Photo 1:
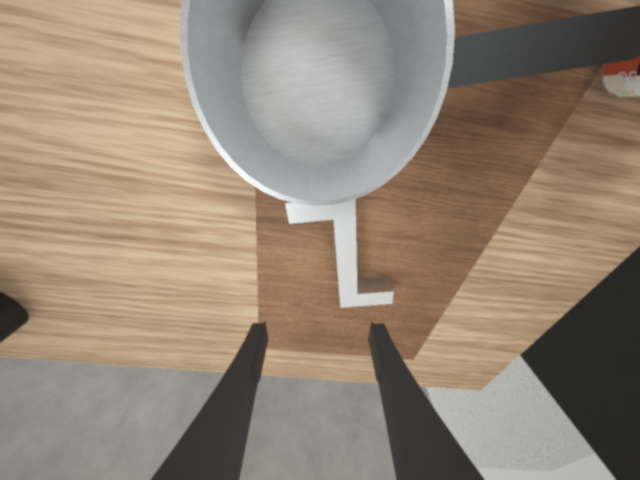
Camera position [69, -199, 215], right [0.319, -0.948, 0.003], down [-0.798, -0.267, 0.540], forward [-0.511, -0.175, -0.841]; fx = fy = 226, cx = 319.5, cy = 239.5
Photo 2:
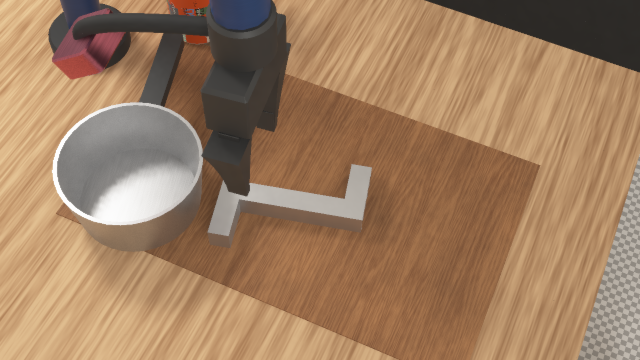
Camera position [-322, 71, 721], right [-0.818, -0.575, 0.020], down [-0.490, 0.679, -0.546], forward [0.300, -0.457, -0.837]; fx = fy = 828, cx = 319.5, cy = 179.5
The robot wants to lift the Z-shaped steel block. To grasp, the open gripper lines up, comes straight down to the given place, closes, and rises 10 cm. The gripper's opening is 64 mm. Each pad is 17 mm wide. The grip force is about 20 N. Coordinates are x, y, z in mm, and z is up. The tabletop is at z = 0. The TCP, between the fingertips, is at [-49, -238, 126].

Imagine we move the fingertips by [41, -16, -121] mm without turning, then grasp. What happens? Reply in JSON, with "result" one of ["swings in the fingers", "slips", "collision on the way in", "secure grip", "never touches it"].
{"result": "collision on the way in"}

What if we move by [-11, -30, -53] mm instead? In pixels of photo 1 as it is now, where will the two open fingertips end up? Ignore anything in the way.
[311, 291] and [384, 291]

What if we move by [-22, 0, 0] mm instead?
[260, 349] and [355, 349]

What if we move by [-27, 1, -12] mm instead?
[261, 337] and [348, 337]

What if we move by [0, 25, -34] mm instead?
[243, 282] and [330, 282]

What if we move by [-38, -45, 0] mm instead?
[316, 371] and [402, 371]

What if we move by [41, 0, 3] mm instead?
[282, 288] and [404, 288]

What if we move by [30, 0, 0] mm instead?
[278, 297] and [392, 298]
